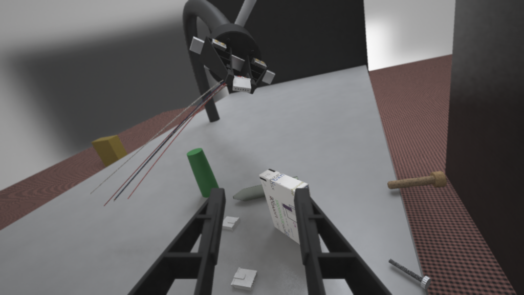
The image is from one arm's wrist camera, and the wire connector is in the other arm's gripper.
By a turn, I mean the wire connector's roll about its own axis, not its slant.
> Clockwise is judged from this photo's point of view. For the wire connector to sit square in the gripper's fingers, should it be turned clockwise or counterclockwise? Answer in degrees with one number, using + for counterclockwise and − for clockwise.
-15.4
